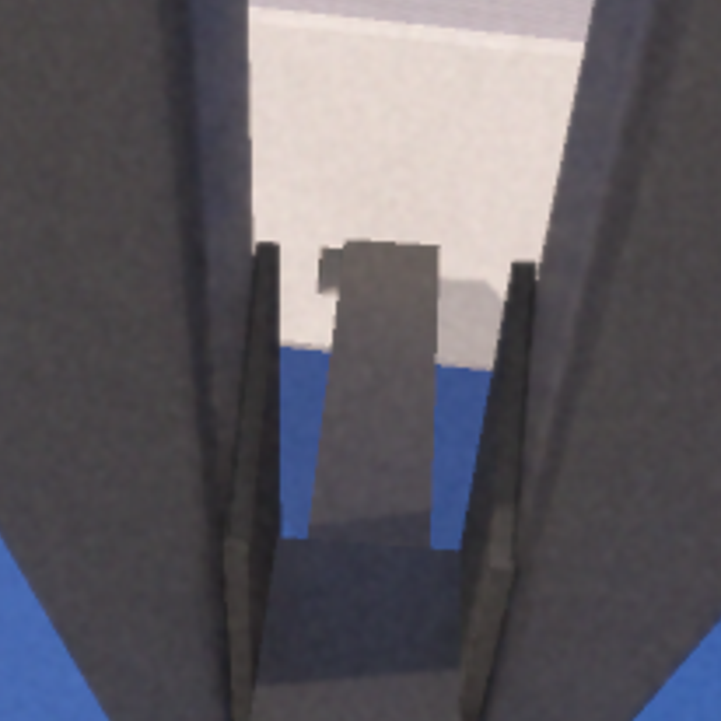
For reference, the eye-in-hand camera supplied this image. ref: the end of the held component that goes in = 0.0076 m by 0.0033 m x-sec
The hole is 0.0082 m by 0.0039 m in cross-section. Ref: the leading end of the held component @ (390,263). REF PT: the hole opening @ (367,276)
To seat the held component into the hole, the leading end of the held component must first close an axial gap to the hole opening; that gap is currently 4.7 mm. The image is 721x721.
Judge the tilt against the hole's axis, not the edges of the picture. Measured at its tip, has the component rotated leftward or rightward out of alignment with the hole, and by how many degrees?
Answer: Leftward, 2°
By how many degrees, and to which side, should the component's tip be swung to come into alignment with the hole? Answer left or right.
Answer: 2 degrees, right
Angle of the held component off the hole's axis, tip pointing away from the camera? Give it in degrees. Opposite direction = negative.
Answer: 0
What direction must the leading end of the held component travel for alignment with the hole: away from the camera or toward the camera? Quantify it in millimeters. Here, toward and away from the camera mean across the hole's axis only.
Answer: 3.2 mm away
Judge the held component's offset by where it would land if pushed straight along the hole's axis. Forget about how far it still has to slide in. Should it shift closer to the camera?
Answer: No
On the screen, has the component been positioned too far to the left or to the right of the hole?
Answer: It has been positioned too far to the right.
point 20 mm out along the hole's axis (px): (345,377)
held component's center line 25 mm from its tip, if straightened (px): (365,396)
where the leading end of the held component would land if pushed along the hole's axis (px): (394,241)
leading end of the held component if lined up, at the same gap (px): (362,298)
